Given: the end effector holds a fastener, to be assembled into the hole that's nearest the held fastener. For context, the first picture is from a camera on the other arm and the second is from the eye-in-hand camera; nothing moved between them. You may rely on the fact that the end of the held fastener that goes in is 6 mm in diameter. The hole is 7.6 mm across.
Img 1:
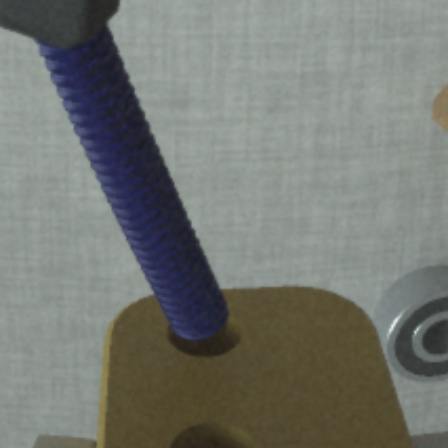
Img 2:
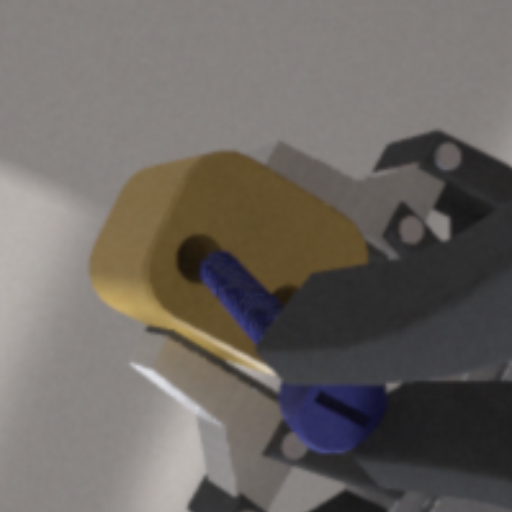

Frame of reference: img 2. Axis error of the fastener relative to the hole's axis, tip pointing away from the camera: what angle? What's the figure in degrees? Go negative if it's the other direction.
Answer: 1
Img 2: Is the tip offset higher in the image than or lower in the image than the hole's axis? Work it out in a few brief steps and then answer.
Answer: Tip at [219, 268], hole at [200, 259]
Gap along the axis ≈ 3.9 mm
Pushed straight in, it lands at [209, 268]
Its miss has a component of 8.2 px down in the image
Scale that way ≈ 6.73 px/mm
Offset = 8.2 / 6.73 = 1.2 mm
So: lower
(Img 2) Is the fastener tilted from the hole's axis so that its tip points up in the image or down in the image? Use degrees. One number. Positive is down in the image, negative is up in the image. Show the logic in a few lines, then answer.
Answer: Tip at [219, 268]
30 mm back along its center line: [293, 353]
If it were straight, that would be at [309, 276]
The difference has a component of 78.3 px down in the image
At about 8.39 px/mm, that's 78.3 / 8.39 = 9.3 mm
Its rear end leans asin(9.3 / 30) = 18° that way, so its tip points up in the image
So: -18
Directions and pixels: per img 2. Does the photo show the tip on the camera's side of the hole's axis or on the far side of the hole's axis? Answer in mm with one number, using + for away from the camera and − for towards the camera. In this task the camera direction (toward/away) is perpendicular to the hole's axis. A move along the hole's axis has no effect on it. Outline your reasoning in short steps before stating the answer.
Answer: Img 2: tip at [219, 268], hole at [200, 259]
Img 1: tip at [201, 318], hole at [204, 332]
Let g be the gap along the axis, d the offset away from img 2's camera, and s the offset downward in img 2
s ≈ 1.2 mm
In img 2 it looks 2.8 mm out along the axis: 0.34 g + 0.94 d - 0.01 s = 2.8
In img 1 it looks 1.4 mm out along the axis: 0.71 g - 0.62 d - 0.32 s = 1.4
Solving: g = 3.9 mm, d = 1.6 mm
So: 1.6
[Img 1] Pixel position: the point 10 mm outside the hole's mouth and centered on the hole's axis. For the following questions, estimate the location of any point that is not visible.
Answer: [205, 261]
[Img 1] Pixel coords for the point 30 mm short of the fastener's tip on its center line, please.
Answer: [95, 89]
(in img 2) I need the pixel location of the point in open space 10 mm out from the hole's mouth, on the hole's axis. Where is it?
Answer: [224, 260]
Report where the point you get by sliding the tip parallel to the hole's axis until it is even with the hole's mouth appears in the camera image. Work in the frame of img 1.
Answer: [200, 345]
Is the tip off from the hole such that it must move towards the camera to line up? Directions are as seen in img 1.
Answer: no
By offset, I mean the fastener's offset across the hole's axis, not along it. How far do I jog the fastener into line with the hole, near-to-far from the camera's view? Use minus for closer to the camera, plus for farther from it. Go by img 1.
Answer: +2.0 mm
